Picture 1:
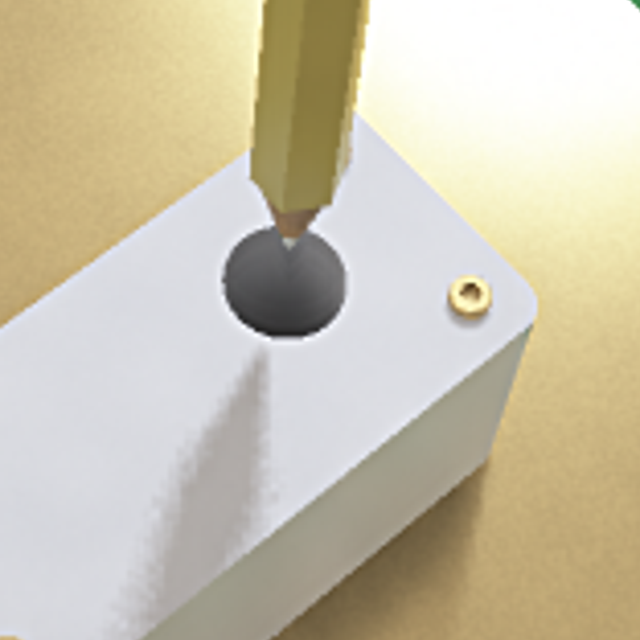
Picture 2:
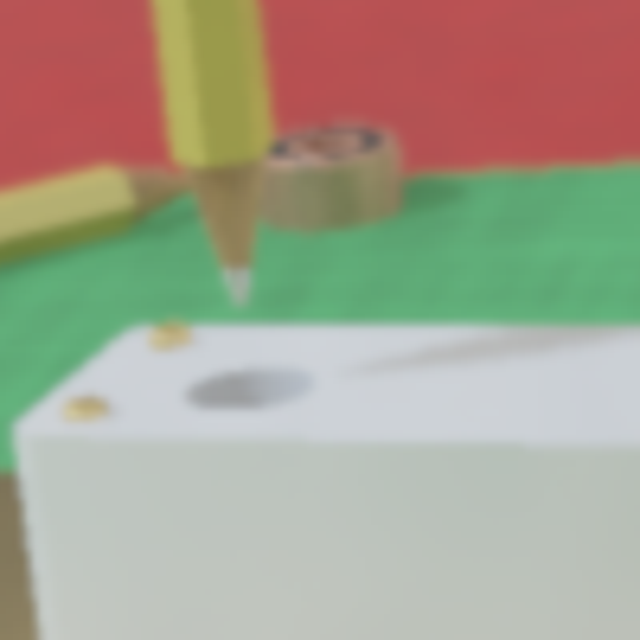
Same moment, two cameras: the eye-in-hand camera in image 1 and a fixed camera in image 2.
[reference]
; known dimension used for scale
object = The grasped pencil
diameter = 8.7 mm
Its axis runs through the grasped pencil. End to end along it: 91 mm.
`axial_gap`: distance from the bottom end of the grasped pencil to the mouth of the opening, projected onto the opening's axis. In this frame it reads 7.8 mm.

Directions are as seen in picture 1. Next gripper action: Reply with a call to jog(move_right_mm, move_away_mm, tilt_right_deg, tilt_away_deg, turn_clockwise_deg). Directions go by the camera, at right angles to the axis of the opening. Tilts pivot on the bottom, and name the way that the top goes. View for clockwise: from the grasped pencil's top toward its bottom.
jog(0.0, 0.0, 0, 0, 0)
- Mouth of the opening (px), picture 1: (284, 281)
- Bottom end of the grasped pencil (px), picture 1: (289, 243)
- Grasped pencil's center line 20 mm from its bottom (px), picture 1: (302, 134)
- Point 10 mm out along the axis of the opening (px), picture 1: (290, 232)
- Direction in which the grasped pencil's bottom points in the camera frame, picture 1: [0.00, 0.59, 0.81]
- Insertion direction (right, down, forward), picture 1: [0.00, 0.59, 0.81]
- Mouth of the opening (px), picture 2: (250, 388)
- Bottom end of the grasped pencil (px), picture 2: (240, 303)
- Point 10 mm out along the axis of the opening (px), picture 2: (238, 279)
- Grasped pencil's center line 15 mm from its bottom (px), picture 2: (221, 136)
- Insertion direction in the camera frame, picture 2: [0.11, 0.95, 0.30]
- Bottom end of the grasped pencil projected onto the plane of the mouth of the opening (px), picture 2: (250, 388)
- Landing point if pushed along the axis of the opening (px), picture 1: (284, 281)
